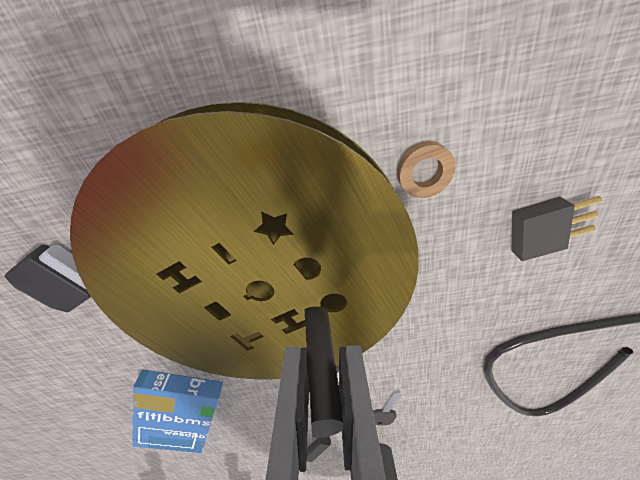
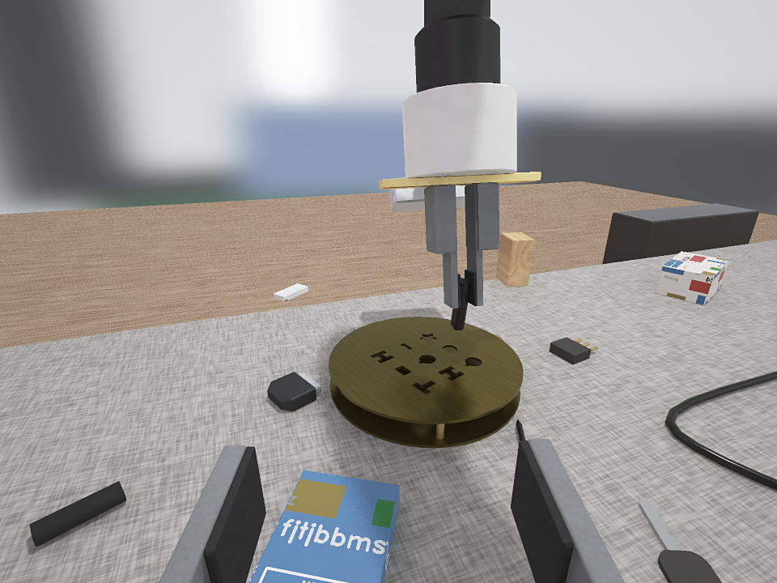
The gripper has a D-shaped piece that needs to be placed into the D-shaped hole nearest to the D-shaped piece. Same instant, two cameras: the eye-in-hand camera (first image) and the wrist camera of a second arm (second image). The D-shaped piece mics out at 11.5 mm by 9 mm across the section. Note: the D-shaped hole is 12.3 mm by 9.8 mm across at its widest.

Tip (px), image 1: (313, 316)
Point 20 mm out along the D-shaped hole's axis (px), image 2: (451, 326)
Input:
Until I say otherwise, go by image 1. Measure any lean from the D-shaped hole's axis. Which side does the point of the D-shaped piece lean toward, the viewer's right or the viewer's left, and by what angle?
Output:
The viewer's left, 3°
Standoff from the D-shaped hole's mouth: 22 mm
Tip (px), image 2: (456, 326)
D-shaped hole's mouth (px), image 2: (449, 348)
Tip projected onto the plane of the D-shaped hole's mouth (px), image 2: (454, 351)
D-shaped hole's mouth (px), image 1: (306, 269)
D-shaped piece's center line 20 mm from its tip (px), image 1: (318, 366)
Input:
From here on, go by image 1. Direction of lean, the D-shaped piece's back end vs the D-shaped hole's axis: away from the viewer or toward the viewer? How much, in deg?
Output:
2° away
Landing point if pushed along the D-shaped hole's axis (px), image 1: (312, 277)
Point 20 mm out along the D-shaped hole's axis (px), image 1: (306, 303)
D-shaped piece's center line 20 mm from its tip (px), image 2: (460, 303)
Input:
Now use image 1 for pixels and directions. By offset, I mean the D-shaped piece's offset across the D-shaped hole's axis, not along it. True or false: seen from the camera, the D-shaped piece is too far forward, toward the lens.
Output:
False
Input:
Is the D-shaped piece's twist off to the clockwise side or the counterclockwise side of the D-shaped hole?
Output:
clockwise
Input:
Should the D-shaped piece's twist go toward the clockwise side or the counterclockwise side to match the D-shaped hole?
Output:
counterclockwise
